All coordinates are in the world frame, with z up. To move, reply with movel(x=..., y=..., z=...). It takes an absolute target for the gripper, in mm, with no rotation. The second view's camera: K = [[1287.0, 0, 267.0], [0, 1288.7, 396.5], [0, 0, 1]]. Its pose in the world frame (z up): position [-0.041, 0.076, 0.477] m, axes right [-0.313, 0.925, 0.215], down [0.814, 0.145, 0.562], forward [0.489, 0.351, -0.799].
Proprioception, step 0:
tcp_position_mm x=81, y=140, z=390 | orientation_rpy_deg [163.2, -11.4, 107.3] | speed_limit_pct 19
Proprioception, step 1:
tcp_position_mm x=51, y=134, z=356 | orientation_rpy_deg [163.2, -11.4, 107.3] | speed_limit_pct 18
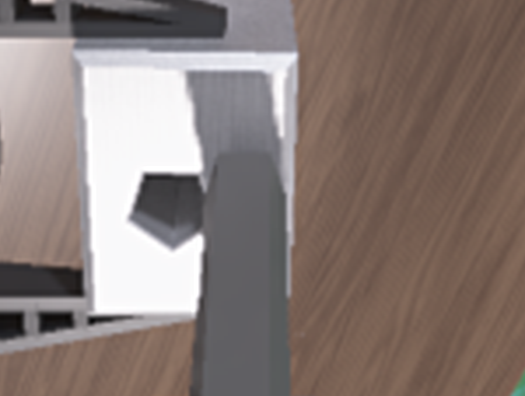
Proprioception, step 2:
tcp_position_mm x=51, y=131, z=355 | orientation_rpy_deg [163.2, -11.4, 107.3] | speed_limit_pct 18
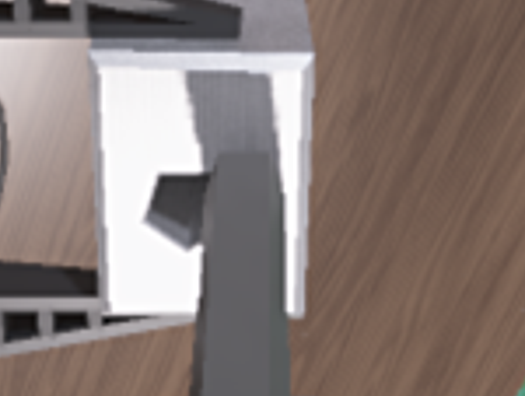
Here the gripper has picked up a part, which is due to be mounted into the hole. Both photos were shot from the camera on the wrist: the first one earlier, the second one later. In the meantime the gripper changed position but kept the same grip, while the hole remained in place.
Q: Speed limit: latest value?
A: 18%

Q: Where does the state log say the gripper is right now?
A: x=51, y=131, z=355
